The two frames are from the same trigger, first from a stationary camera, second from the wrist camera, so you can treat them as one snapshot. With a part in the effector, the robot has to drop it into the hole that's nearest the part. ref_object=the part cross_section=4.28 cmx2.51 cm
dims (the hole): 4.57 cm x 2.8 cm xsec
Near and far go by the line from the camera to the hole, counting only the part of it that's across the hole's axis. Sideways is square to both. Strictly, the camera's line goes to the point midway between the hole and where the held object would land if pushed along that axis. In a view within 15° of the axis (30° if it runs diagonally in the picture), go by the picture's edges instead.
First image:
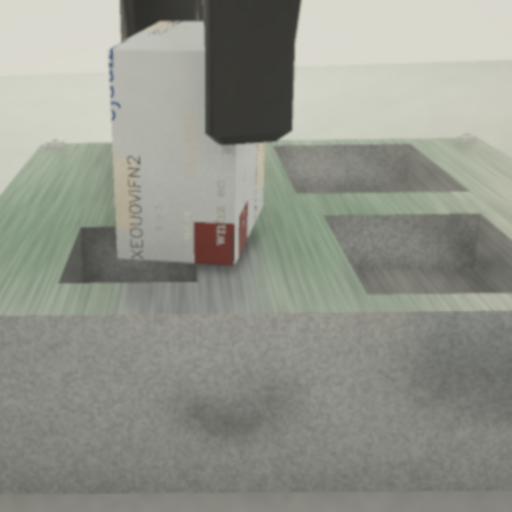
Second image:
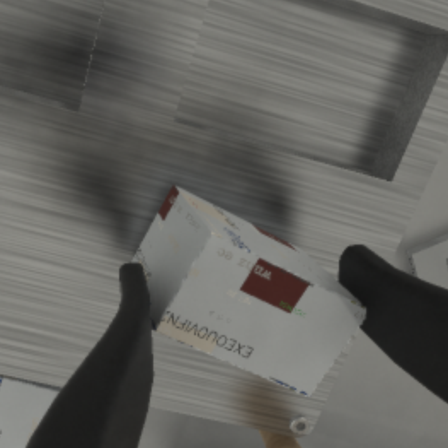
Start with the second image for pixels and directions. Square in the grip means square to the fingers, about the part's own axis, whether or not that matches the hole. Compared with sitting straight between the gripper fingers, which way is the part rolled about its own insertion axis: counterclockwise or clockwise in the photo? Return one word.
clockwise

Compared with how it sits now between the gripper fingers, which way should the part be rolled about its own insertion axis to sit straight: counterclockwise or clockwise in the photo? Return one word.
counterclockwise

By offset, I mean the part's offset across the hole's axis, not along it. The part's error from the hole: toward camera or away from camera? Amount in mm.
Toward camera, 16 mm.

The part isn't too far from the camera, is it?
No, it isn't.

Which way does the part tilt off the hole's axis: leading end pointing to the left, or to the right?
left

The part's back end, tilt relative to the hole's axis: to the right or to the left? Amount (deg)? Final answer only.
2° right

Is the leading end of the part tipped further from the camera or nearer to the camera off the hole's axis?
nearer

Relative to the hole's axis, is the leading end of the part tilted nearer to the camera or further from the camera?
nearer

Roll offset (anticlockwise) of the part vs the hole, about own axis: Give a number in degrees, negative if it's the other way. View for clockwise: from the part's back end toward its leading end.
-12

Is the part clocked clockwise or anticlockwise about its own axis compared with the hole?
clockwise

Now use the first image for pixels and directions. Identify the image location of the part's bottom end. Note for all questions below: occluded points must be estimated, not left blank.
(195, 231)

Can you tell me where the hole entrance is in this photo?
(133, 251)

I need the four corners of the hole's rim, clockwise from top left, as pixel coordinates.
(80, 226), (195, 225), (197, 282), (57, 283)

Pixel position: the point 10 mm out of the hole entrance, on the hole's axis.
(131, 207)

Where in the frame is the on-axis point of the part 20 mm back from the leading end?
(194, 143)

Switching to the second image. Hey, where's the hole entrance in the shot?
(229, 303)

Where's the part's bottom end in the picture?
(215, 255)

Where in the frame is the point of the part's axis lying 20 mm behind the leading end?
(235, 282)

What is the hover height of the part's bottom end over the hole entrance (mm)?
2

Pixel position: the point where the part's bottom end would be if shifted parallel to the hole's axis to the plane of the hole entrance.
(214, 253)

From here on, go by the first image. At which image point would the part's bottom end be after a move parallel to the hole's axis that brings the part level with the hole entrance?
(195, 240)

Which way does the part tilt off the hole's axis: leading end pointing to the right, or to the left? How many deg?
0°
